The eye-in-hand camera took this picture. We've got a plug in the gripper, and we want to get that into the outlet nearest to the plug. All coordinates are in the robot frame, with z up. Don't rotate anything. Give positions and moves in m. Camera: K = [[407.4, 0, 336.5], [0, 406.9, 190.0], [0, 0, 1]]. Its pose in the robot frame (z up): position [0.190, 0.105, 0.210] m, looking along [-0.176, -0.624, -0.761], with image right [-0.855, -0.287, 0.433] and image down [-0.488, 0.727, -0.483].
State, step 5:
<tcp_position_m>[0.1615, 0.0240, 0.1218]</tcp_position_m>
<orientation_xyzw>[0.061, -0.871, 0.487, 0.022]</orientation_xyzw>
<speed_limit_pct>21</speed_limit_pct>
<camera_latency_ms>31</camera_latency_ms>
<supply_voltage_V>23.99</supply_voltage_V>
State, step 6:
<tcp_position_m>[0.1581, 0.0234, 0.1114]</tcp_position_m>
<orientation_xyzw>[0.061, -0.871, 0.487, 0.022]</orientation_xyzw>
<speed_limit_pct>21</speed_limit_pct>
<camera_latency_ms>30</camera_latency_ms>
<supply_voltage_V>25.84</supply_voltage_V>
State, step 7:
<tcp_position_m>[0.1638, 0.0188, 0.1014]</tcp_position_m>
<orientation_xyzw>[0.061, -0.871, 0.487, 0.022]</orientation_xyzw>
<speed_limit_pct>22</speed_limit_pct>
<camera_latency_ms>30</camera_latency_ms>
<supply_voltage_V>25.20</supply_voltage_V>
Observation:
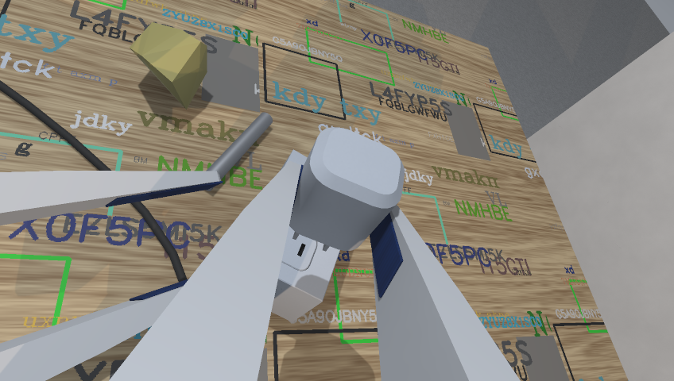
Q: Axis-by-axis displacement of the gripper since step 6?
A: [0.0057, -0.0046, -0.0100]
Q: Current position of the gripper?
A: [0.1638, 0.0188, 0.1014]
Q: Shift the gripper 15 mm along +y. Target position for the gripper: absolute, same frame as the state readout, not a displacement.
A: [0.1638, 0.0338, 0.1014]
